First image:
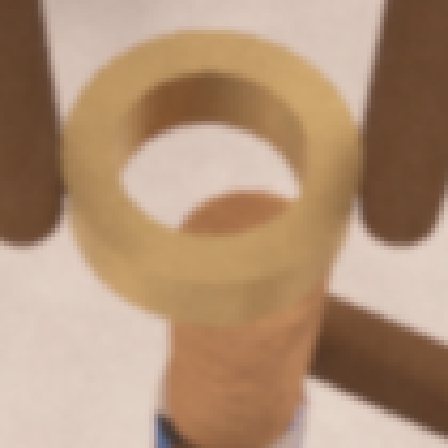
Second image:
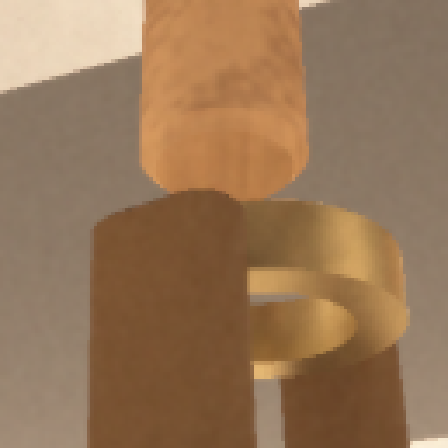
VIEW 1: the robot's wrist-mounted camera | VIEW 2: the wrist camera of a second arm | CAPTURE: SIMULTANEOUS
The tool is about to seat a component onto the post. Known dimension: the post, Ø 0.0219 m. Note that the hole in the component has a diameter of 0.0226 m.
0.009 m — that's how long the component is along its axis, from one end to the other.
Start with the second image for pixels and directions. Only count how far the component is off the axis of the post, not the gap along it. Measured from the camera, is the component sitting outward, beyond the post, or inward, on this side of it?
Outward
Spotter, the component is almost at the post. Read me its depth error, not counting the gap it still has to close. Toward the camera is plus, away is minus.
-4.9 mm
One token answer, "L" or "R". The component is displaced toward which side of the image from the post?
R
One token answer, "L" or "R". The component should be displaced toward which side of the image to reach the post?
L
